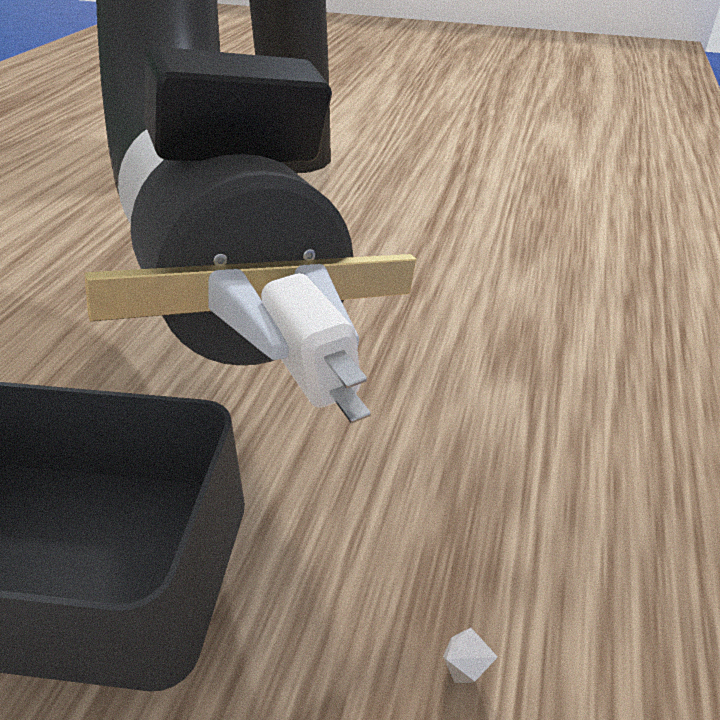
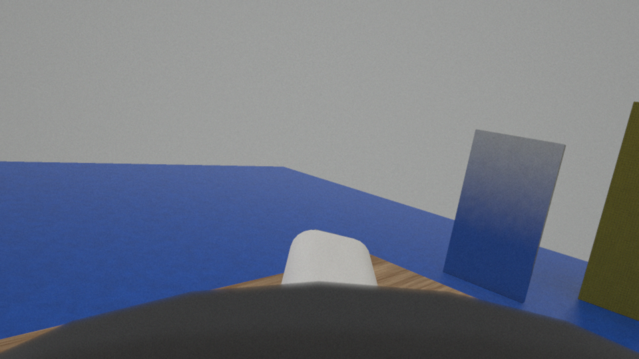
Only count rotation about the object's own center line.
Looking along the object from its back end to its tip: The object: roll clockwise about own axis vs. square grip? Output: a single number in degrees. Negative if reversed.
+14
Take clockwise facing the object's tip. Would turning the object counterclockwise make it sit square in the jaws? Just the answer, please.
No
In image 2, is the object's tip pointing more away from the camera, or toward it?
Away
